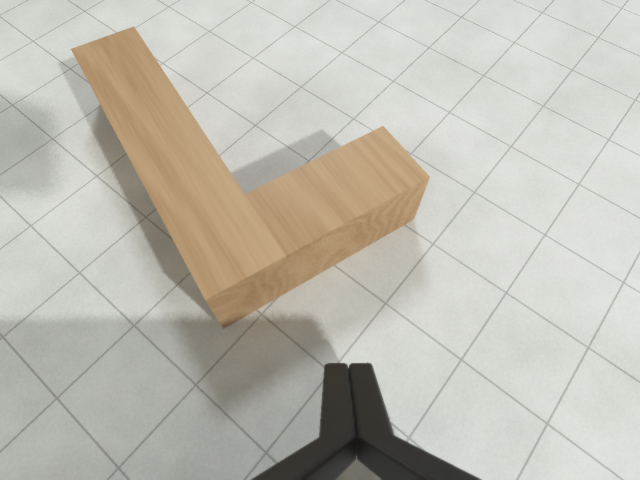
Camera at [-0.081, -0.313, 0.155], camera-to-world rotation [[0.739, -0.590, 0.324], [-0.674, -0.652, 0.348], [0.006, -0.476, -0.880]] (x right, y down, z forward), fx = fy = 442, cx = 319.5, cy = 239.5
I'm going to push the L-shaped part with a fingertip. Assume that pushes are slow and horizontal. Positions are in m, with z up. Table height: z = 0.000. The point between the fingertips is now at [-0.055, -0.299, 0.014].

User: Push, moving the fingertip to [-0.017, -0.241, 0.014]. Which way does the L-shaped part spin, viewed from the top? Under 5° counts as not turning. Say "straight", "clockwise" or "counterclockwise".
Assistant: counterclockwise
